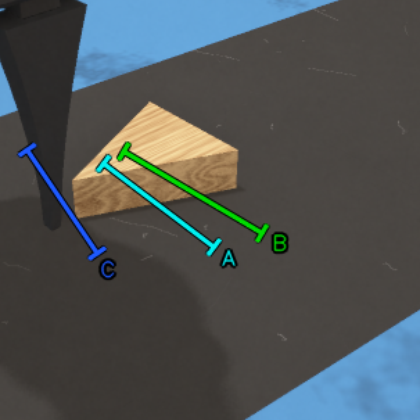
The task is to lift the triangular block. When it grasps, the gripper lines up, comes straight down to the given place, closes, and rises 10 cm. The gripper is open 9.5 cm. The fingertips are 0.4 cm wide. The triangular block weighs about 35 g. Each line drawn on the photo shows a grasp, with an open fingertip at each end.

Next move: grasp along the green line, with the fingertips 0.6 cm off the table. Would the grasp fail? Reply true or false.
false
